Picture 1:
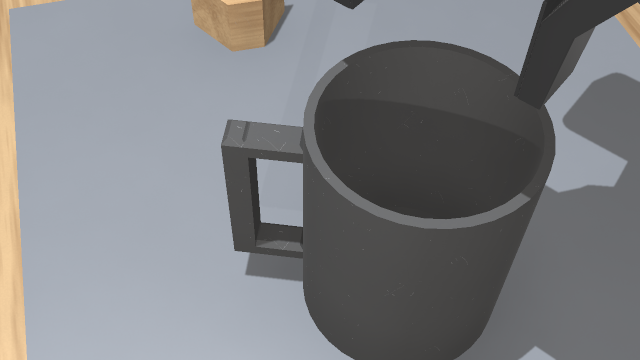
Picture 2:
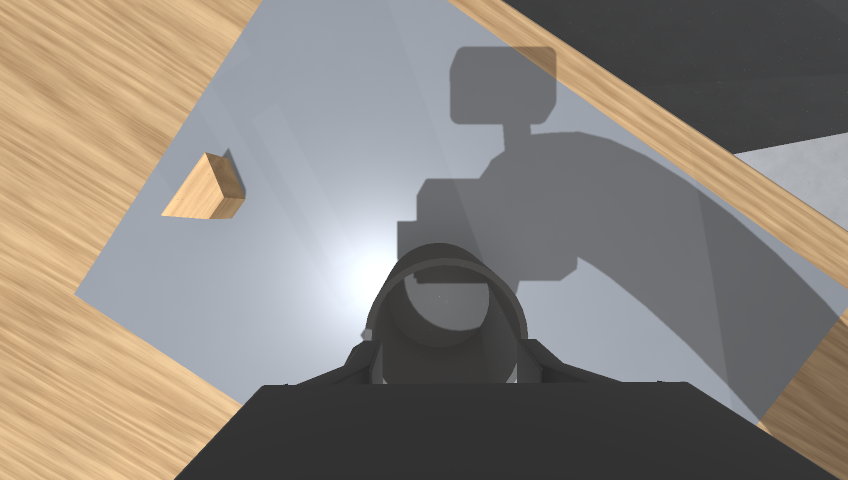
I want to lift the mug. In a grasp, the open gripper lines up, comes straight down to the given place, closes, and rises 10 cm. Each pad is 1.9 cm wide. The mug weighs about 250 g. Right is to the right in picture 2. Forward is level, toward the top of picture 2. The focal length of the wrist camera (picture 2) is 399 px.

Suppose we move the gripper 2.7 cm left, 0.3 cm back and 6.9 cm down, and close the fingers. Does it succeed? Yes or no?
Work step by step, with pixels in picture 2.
Open fingertips: (348, 323) and (442, 322)
Their height above the table: 6.8 cm
Way in: clear.
The fingers overlap it by 3.2 cm from their tips.
Width at the pads: 0.4 cm
Once gripped, the pads press on it about 10° from head-on.
Weight: about 250 g
Center of mass: (433, 316), 3.3 cm horizontally from the middle of where it's gripped
The pads can hold that.
Answer: Yes

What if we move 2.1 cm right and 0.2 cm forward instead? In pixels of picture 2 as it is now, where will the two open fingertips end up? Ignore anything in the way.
(435, 357) and (570, 356)

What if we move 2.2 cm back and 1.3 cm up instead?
(379, 432) and (523, 431)

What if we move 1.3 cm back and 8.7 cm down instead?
(397, 330) and (483, 329)
